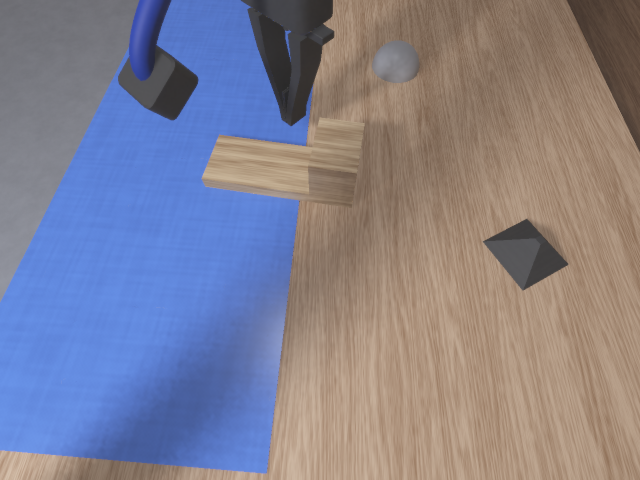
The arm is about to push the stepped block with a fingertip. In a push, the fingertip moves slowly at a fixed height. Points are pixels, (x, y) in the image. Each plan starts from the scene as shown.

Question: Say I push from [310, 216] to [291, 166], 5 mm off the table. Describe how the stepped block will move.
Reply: It slides, and turns clockwise by about 30° (seen from above).

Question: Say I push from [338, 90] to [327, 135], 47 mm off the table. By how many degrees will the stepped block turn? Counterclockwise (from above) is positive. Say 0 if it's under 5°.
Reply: -14

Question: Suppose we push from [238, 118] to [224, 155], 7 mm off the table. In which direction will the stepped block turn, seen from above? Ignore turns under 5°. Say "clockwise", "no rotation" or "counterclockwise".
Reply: counterclockwise

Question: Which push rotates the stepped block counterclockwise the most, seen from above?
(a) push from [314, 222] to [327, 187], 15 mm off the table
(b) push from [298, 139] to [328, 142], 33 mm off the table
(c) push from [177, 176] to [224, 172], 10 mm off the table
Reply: (a)

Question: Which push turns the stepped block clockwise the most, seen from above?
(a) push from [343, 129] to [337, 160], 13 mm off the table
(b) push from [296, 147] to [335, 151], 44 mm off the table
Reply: (a)
